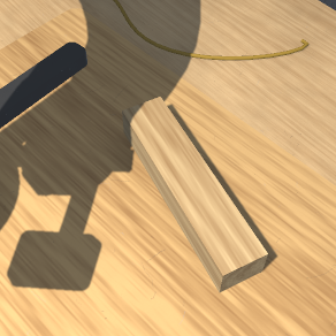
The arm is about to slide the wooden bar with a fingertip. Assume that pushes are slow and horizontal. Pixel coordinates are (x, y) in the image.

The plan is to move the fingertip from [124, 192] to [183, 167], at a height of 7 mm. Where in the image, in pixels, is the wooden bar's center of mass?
[187, 185]

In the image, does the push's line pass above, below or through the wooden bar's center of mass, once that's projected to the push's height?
Above it

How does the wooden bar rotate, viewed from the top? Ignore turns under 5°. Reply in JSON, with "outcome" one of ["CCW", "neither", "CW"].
{"outcome": "CW"}
